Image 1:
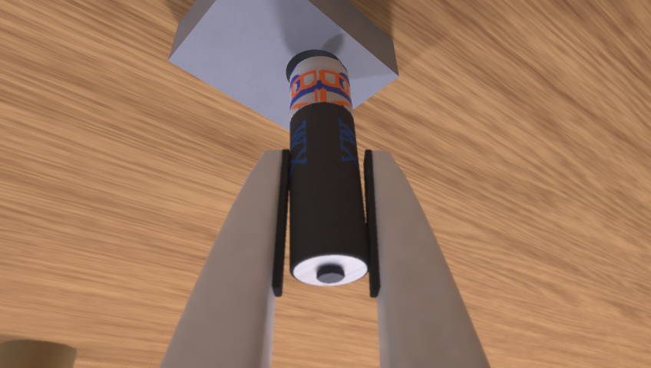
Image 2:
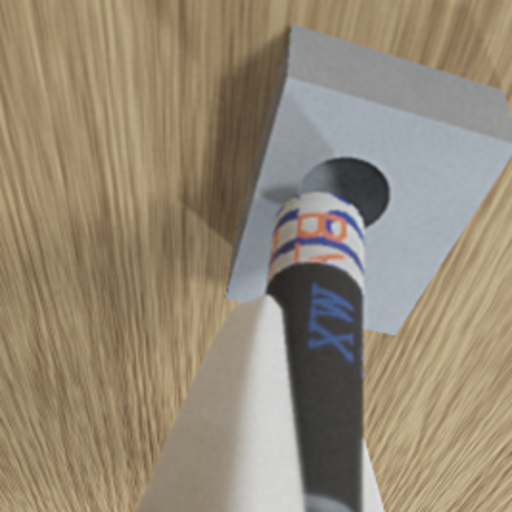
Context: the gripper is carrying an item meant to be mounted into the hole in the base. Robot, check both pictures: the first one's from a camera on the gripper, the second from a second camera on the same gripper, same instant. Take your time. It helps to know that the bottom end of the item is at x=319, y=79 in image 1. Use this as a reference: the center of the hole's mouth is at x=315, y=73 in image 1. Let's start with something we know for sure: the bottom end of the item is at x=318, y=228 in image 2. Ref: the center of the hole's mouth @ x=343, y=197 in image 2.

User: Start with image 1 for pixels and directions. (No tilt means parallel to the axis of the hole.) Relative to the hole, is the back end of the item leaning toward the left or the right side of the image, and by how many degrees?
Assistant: Toward the right side, 1.6 degrees
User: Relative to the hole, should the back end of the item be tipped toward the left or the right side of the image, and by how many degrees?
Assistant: Toward the left side, 1.6 degrees
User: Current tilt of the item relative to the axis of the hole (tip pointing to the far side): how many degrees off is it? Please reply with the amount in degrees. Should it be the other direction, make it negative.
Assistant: 0.9
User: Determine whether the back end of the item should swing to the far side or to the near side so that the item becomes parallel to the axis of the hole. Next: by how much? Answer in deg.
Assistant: Far side, 0.9°
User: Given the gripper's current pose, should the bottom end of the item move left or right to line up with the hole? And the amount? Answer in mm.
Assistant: Left, 1 mm
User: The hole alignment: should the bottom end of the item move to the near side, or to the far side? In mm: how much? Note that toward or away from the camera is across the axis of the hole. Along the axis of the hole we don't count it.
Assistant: Far side, 4 mm
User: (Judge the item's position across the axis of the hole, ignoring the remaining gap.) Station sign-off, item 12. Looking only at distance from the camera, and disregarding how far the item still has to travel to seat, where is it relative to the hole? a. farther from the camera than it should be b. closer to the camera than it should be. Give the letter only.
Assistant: b
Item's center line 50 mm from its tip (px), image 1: x=330, y=271
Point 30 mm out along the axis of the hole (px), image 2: x=345, y=339
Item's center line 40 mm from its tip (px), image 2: x=304, y=444
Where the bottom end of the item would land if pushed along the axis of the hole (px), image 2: x=319, y=201
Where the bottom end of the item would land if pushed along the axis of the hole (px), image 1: x=319, y=61
